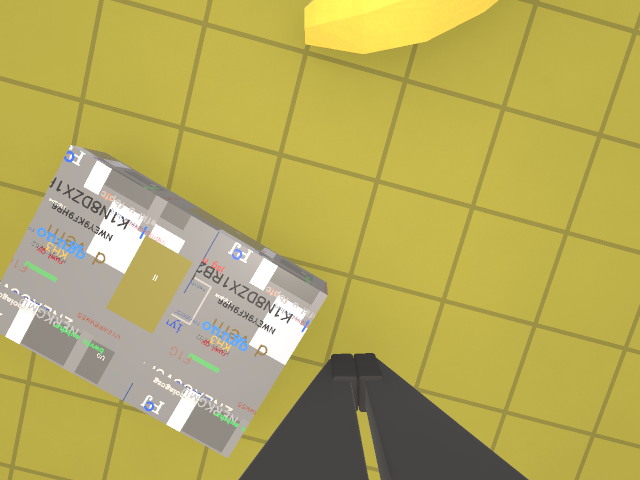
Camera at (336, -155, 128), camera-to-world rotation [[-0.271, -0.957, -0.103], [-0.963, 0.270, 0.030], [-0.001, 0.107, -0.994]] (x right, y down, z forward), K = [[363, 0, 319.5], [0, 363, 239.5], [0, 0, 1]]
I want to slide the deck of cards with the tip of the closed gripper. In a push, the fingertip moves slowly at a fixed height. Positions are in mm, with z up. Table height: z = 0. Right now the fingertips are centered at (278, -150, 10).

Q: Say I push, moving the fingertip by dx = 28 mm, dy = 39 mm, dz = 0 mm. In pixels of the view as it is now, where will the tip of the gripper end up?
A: (219, 322)

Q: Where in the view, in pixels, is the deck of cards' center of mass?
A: (165, 301)

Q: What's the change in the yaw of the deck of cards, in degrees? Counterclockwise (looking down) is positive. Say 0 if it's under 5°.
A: 0

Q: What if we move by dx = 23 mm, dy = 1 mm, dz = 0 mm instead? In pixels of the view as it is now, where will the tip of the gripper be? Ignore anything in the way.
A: (333, 305)

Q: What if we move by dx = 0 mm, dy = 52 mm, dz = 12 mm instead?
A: (195, 429)

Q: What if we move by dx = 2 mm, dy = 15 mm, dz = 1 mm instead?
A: (308, 376)

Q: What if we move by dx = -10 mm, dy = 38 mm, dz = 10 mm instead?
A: (249, 441)
